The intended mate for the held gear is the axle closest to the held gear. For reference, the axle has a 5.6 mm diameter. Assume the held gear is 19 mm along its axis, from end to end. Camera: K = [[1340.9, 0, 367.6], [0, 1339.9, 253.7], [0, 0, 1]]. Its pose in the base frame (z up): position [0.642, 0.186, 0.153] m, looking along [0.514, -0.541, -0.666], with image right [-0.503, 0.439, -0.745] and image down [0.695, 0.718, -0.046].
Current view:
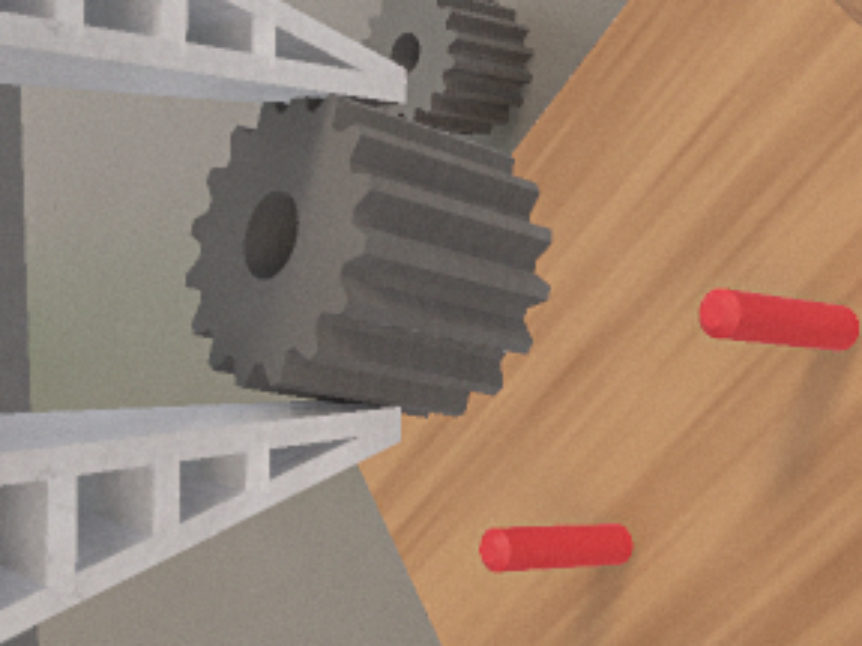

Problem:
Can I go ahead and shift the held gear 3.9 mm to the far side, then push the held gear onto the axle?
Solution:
No. Tilt the held gear's tail end 5.4° toward the bottom of the picture, pivoting on its leading end. Then make that move, and guide it straight on.
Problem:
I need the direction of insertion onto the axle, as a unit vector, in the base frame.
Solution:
[0.00, 0.08, -1.00]
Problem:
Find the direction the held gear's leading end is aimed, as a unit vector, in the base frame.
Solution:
[0.07, 0.14, -0.99]
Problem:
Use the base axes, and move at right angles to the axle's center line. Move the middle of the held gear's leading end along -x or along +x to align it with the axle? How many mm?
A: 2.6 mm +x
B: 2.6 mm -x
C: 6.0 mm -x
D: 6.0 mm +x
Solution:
A
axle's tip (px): (712, 312)
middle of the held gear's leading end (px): (449, 280)
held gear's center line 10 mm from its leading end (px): (362, 258)
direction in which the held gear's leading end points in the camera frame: [0.76, 0.20, 0.61]
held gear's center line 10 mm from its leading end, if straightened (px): (360, 269)
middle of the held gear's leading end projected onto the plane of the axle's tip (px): (742, 316)
